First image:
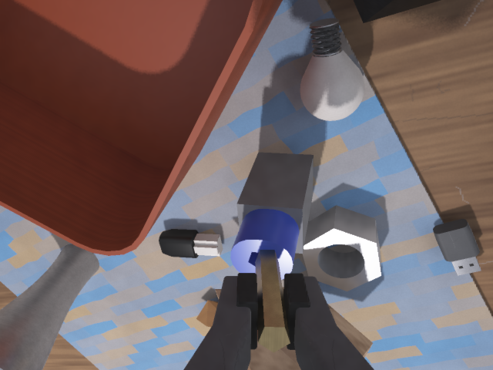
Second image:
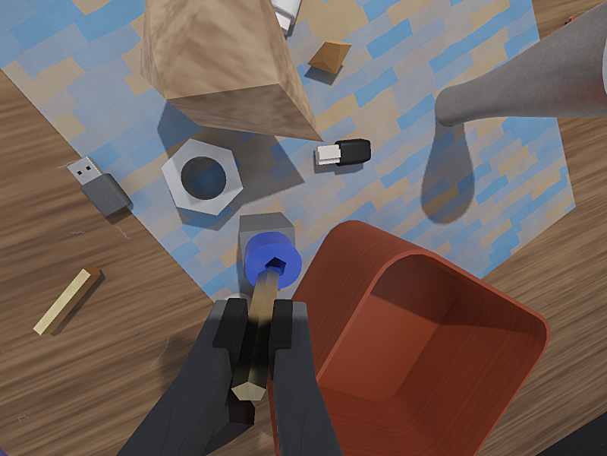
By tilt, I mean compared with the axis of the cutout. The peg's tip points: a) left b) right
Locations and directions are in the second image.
b

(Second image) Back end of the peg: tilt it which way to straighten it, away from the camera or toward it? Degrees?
Toward the camera, 12°

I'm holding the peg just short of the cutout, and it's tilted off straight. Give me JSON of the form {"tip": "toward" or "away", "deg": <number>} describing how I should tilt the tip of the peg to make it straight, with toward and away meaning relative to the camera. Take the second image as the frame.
{"tip": "away", "deg": 12}

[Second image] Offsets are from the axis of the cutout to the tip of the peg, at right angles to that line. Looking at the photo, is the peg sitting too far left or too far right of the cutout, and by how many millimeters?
Too far left, 4.0 mm

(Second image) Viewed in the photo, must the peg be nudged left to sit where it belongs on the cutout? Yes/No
No

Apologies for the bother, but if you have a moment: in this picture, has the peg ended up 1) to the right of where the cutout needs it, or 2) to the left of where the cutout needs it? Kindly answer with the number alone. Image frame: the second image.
2

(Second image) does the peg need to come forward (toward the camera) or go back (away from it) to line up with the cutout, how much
forward, 2.3 mm

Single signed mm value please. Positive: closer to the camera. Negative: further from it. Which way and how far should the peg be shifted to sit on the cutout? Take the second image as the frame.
2.3
